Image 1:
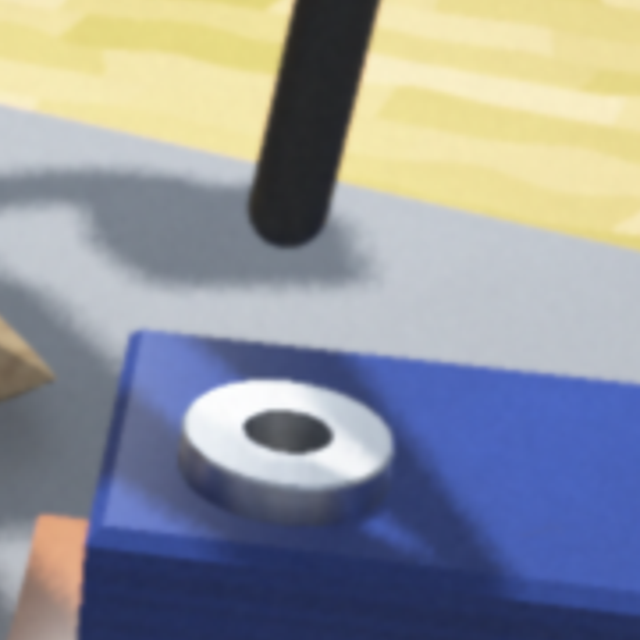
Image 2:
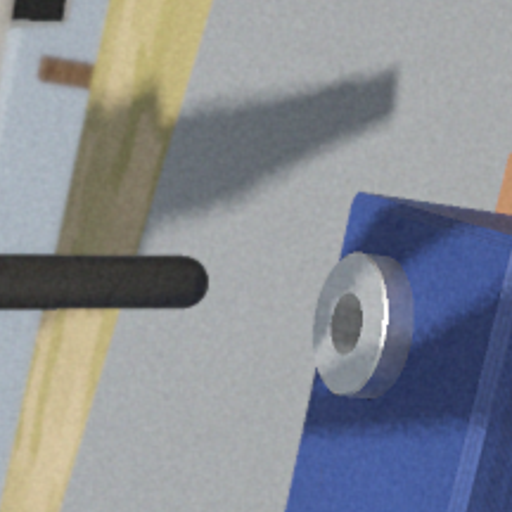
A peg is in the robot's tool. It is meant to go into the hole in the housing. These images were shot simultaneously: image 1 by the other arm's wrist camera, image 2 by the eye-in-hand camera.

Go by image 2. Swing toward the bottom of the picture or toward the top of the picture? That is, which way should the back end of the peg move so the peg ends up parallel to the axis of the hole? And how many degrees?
up, 6°
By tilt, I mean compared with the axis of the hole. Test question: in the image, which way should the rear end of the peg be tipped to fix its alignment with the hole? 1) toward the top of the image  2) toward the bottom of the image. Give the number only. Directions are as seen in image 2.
1
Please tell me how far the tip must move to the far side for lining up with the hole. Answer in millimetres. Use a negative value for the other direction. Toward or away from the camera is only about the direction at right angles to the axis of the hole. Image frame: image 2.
-2
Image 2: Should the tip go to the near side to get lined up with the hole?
yes
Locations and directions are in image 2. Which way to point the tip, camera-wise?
Toward the camera.
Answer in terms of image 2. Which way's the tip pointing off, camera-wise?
Away from the camera.
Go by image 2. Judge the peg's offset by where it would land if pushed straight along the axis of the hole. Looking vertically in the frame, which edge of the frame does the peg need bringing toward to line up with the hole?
The bottom edge
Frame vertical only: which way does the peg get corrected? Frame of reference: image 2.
Toward the bottom
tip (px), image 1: (279, 244)
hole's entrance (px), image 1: (288, 431)
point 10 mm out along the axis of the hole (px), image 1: (298, 348)
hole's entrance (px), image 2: (346, 323)
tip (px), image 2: (206, 282)
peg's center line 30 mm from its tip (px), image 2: (14, 282)
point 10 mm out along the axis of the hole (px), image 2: (287, 316)
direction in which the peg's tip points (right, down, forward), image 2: [0.95, -0.01, 0.30]
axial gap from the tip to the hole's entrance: 23 mm
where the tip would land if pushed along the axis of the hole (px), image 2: (341, 299)
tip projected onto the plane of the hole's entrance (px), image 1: (255, 441)
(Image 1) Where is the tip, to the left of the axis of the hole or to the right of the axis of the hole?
left
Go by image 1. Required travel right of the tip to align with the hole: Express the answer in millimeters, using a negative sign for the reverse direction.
3
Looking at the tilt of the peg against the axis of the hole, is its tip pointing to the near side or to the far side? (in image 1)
near side
